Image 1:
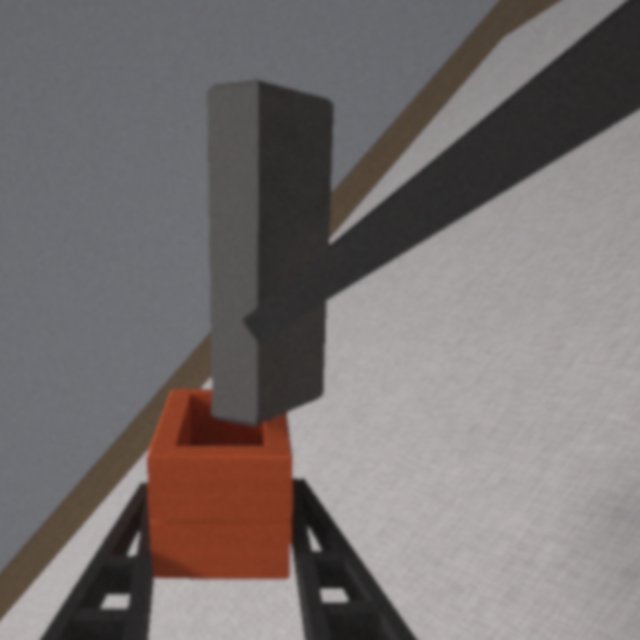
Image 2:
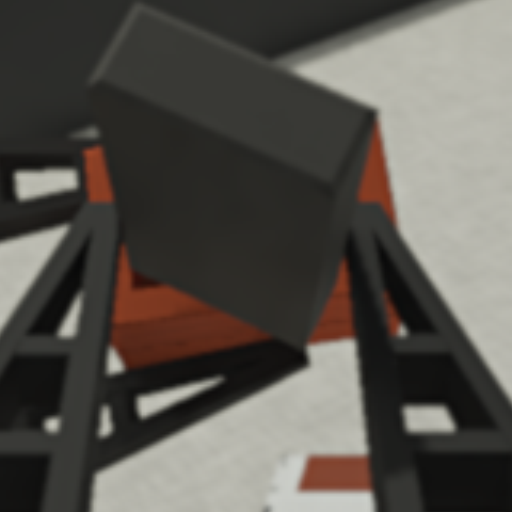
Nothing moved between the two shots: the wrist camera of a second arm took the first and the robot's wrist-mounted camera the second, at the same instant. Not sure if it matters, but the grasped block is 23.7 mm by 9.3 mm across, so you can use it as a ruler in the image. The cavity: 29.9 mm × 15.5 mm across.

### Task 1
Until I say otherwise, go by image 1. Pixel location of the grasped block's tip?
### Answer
(270, 409)
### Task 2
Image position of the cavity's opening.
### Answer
(224, 417)
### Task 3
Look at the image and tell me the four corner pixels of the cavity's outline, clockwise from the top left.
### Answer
(189, 394), (264, 394), (266, 446), (174, 446)
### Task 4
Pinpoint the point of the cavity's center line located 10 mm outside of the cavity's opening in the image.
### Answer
(223, 366)
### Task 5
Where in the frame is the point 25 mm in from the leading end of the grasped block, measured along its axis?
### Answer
(272, 269)
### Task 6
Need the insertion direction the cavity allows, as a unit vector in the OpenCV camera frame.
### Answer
[0.00, 0.93, 0.38]
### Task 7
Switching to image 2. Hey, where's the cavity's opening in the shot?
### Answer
(243, 216)
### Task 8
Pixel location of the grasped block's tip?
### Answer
(232, 278)
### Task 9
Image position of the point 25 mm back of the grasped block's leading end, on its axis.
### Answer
(232, 206)
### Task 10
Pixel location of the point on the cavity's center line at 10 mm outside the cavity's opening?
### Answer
(239, 188)
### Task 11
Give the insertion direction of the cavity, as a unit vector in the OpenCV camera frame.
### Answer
[0.04, 0.37, 0.93]
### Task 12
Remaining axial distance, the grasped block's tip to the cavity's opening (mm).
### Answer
3 mm
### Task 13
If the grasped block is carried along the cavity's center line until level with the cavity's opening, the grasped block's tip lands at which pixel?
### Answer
(234, 283)
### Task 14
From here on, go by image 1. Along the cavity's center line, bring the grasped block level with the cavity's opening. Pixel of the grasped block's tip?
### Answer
(270, 422)
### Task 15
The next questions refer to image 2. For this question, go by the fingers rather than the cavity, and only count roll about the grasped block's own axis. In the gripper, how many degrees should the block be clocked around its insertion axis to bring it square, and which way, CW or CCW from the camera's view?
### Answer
26° CCW
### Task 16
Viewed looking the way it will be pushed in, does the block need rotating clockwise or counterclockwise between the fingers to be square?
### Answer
counterclockwise
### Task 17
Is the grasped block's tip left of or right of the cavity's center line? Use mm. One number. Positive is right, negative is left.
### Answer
-3
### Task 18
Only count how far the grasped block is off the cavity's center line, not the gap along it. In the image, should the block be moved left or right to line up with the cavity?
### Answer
Right
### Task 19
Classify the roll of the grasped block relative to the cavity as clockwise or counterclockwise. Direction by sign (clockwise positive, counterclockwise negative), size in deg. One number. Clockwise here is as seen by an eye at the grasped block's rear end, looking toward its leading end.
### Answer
33
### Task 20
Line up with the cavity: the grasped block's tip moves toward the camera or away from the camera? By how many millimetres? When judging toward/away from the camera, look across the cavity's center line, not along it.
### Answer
9 mm away
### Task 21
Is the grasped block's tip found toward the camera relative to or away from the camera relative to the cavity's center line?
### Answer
Toward
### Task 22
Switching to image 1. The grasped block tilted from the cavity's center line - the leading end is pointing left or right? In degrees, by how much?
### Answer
0 deg
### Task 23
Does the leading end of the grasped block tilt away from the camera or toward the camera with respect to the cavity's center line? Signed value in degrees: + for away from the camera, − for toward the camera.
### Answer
-3
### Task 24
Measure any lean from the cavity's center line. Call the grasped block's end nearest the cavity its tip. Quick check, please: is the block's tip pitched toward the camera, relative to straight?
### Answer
Yes
